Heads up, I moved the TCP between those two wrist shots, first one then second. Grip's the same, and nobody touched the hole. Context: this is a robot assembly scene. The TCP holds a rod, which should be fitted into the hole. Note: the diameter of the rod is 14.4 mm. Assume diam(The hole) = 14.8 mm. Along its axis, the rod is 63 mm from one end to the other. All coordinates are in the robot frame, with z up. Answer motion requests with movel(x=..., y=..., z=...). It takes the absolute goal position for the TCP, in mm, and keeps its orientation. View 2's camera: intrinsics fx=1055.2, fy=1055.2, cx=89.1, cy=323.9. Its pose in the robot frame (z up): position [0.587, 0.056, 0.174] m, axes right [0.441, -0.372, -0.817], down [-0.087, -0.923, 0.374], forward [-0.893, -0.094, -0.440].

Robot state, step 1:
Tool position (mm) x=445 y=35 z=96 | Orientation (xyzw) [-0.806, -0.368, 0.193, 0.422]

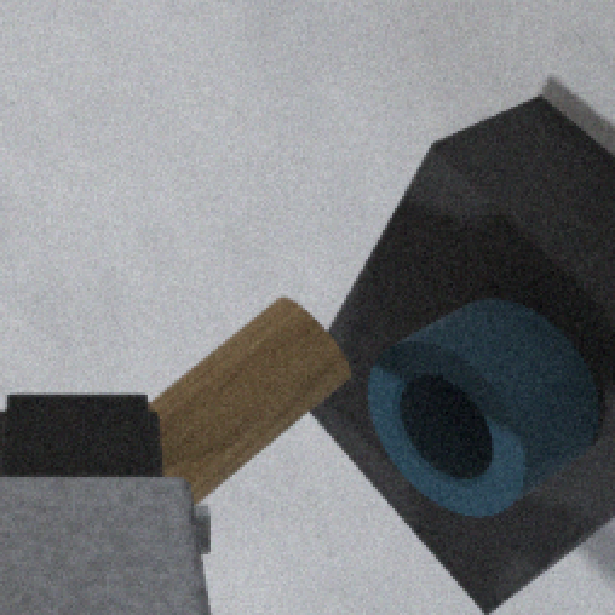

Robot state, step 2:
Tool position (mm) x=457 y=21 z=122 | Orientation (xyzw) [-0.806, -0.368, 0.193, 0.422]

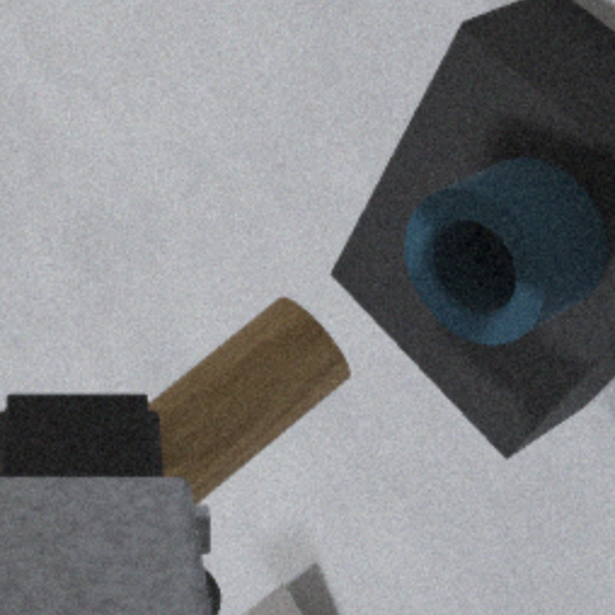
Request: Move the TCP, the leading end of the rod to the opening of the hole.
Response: movel(x=458, y=20, z=91)

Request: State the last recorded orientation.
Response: [-0.806, -0.368, 0.193, 0.422]
